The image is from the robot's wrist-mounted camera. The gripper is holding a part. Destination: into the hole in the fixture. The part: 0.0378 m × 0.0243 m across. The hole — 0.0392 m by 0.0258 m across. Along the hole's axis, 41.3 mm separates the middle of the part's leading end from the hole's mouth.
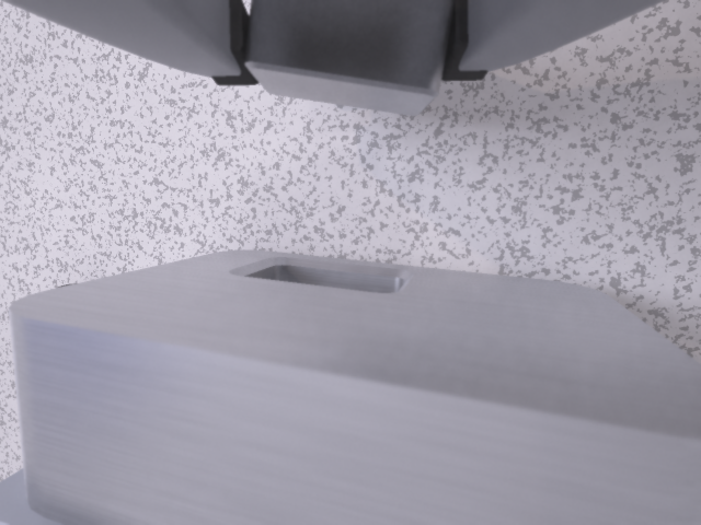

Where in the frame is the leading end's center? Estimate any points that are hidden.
(342, 95)

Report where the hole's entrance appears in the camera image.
(325, 272)

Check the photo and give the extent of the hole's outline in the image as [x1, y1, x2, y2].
[231, 257, 408, 292]

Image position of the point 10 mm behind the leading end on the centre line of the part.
(349, 45)

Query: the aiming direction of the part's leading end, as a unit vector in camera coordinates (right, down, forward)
[-0.14, 0.98, 0.17]

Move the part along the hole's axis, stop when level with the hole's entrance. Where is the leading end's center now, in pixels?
(333, 281)

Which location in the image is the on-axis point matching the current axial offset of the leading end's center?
(333, 104)

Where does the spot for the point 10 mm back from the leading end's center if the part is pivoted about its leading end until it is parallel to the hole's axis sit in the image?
(345, 45)

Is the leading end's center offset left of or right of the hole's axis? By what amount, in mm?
Right, 2.0 mm

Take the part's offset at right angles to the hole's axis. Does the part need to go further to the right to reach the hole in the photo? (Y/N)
N

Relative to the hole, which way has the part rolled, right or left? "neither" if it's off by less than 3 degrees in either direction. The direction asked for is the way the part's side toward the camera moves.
Right

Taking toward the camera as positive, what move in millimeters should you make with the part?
-10.9 mm

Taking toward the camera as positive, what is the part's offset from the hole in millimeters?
10.9 mm
